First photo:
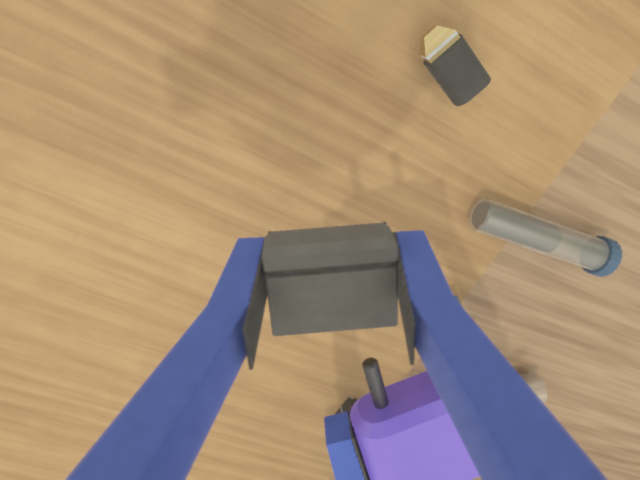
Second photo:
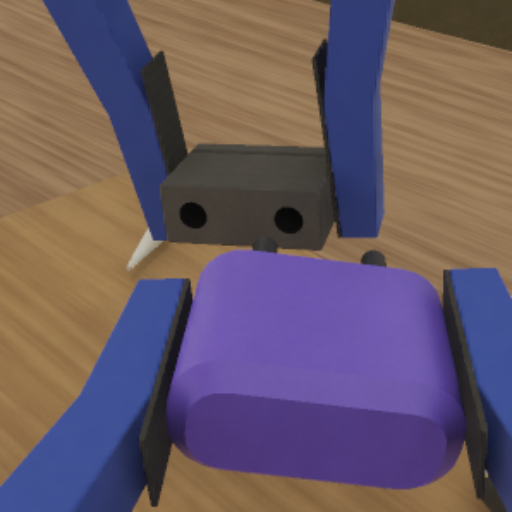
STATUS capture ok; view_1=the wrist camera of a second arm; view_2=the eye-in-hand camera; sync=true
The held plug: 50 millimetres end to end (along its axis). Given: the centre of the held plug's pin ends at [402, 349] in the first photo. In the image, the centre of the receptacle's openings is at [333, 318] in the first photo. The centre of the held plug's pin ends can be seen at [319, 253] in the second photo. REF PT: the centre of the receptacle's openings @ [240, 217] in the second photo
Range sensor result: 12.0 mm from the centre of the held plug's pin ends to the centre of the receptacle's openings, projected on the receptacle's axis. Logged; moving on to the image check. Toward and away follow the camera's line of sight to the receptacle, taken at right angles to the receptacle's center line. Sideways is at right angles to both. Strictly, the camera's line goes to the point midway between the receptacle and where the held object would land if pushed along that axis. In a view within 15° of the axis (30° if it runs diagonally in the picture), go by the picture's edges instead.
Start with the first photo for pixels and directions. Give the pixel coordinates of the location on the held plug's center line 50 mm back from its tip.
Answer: [432, 473]

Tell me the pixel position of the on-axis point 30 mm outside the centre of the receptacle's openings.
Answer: [339, 406]

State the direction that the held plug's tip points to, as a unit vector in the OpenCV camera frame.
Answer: [-0.26, -0.87, -0.43]

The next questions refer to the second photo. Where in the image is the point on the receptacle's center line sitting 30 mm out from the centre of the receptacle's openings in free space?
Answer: [187, 296]

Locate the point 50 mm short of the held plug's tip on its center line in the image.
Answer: [315, 441]

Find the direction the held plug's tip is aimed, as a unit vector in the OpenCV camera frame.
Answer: [0.02, -0.49, 0.87]

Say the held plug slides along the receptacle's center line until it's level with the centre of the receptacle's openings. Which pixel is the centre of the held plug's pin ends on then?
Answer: [332, 223]

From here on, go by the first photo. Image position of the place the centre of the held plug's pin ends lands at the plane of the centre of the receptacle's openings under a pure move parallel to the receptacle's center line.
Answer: [402, 312]

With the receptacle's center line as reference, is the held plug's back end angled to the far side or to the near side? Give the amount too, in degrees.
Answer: Far side, 2 degrees

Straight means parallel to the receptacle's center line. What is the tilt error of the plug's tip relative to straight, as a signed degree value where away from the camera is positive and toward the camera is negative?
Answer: -2°

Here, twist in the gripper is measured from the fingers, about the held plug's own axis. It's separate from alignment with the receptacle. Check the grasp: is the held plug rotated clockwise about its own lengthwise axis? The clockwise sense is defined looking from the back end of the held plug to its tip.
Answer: Yes

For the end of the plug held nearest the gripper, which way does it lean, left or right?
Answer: right

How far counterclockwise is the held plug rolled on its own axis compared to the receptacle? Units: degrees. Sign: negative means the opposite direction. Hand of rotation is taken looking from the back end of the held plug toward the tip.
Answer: -10

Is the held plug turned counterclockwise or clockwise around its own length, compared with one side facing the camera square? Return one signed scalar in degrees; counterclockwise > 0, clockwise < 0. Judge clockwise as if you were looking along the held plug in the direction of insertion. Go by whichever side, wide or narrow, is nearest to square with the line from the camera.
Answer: -13

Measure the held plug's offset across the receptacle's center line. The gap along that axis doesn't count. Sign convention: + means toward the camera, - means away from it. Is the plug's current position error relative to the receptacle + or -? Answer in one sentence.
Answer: The error is -.

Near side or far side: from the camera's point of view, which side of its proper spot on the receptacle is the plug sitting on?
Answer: Far side

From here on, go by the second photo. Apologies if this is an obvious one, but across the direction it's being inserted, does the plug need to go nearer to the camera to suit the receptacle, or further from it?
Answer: further

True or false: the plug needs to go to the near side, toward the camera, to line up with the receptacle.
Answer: False

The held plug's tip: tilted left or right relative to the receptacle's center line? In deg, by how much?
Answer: Left, 10 degrees

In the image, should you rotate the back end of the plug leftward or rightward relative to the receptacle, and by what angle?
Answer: Leftward, 10°
